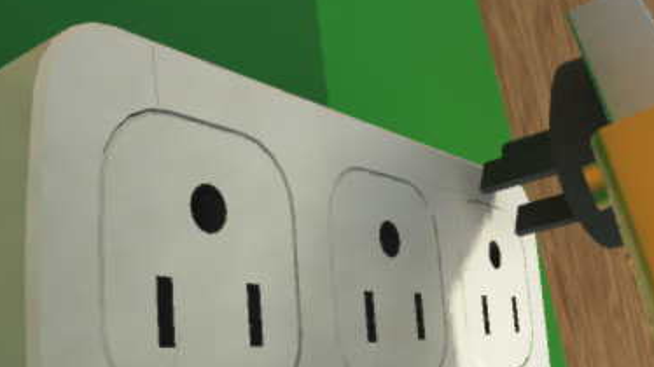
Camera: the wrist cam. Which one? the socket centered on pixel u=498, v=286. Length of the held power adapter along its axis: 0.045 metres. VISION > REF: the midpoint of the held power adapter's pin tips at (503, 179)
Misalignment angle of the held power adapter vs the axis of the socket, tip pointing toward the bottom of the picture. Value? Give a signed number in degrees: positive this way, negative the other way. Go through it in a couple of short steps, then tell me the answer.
Tip at (503, 179)
10 mm back along its center line: (552, 165)
If it were straight, that would be at (553, 168)
The difference has a component of 3.3 px toward the top of the picture
At about 5.63 px/mm, that's 3.3 / 5.63 = 0.6 mm
Its tail end leans asin(0.6 / 10) = 3° that way, so its tip points toward the bottom of the picture
Final answer: 3
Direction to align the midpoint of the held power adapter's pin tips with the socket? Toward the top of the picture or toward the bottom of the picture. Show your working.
Tip at (503, 179), socket at (498, 286)
Gap along the axis ≈ 3.6 mm
Pushed straight in, it lands at (485, 183)
Its miss has a component of 104.4 px toward the top of the picture
Scale that way ≈ 5.47 px/mm
Offset = 104.4 / 5.47 = 19.1 mm
Final answer: Down
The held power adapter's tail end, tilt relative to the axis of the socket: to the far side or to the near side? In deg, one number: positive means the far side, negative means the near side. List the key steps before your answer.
If it were straight, the held power adapter would be seen about 67° from end-on
It's seen about 65° from end-on
Its tail end leans 67 - 65 = 2° to the near side, so its tip points to the far side
Final answer: -2
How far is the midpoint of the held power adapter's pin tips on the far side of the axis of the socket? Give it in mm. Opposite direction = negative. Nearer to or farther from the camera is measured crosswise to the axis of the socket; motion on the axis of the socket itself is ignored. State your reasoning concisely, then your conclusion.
Tip at (503, 179), socket at (498, 286)
Gap along the axis ≈ 3.6 mm
Pushed straight in, it lands at (485, 183)
Its miss has a component of 5.4 px to the far side
Scale that way ≈ 2.27 px/mm
Offset = 5.4 / 2.27 = 2.4 mm
Final answer: 2.4
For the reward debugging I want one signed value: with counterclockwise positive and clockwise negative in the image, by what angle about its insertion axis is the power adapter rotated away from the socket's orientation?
-31°
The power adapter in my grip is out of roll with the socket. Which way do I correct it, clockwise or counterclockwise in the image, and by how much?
Counterclockwise, by 31°.
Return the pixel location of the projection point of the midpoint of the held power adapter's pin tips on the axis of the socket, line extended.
(516, 284)
